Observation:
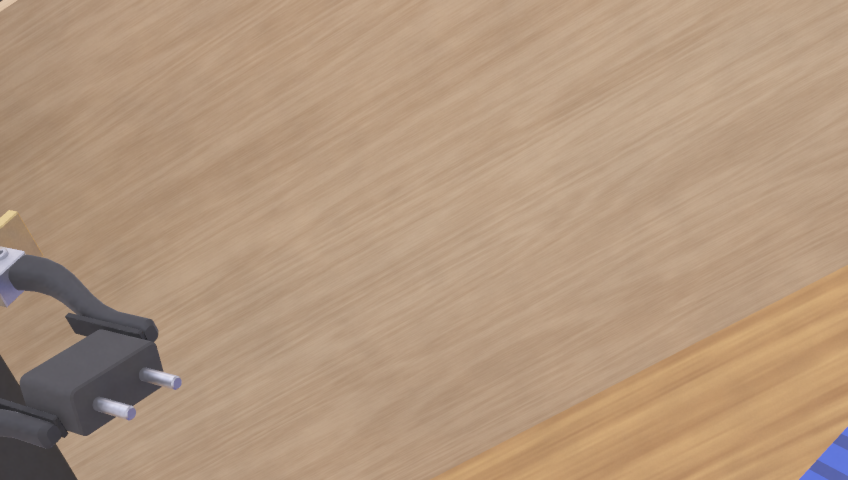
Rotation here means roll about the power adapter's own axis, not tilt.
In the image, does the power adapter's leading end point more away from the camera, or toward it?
Toward

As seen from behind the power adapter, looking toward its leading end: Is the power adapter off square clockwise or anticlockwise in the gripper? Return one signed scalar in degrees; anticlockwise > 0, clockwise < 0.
15

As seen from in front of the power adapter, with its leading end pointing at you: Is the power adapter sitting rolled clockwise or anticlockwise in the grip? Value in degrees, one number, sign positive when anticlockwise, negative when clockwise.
-15

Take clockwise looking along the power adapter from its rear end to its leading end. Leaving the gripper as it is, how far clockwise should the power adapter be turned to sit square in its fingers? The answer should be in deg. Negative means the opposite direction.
15
